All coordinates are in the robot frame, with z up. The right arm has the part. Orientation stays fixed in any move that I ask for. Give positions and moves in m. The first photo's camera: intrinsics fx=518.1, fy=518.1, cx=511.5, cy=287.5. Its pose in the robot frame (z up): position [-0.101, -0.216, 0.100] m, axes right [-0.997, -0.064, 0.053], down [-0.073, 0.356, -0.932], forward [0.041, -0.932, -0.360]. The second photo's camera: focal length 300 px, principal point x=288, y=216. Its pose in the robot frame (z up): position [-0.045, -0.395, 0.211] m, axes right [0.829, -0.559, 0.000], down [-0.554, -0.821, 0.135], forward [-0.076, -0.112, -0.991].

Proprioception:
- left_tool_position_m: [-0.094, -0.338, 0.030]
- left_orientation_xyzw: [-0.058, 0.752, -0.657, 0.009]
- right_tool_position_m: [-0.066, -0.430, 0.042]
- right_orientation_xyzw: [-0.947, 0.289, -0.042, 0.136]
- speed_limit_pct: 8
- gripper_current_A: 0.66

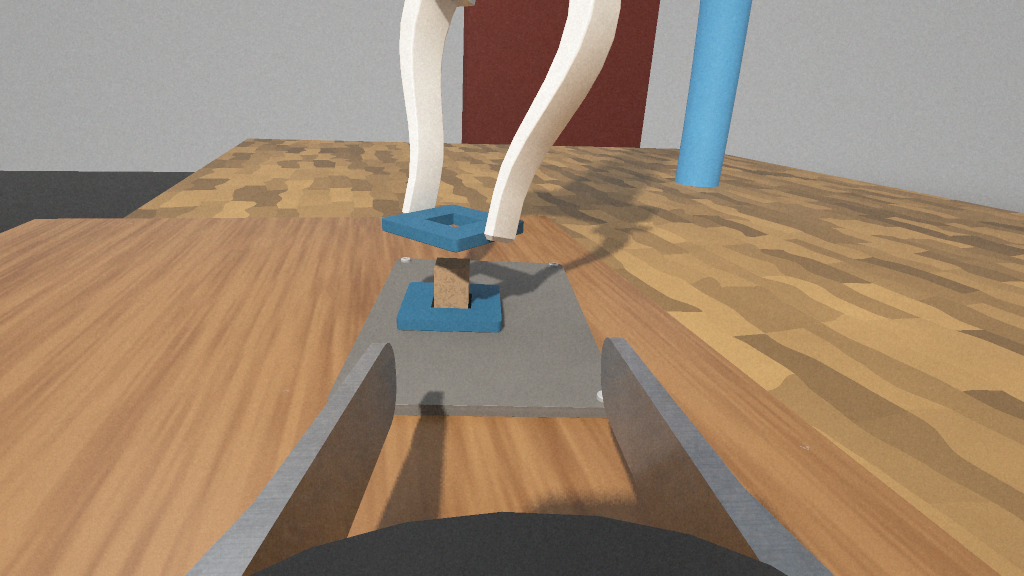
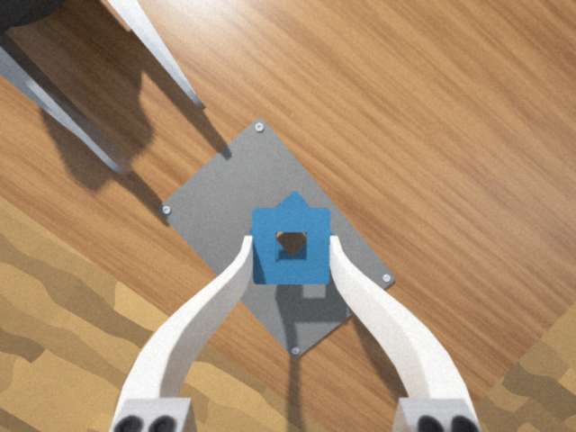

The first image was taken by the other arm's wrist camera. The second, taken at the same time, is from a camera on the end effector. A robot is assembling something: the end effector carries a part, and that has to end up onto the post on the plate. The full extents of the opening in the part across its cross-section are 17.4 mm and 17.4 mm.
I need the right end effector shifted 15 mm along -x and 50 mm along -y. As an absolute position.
[-0.081, -0.480, 0.042]
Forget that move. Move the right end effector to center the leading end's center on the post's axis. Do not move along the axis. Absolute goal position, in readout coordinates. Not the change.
[-0.065, -0.431, 0.042]
